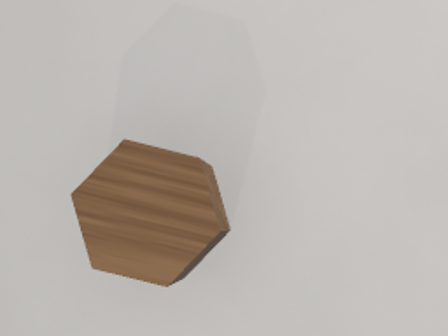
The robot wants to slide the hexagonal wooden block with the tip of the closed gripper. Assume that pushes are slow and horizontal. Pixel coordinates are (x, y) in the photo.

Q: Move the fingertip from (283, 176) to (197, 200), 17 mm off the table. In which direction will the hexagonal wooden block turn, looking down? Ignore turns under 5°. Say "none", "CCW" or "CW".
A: none
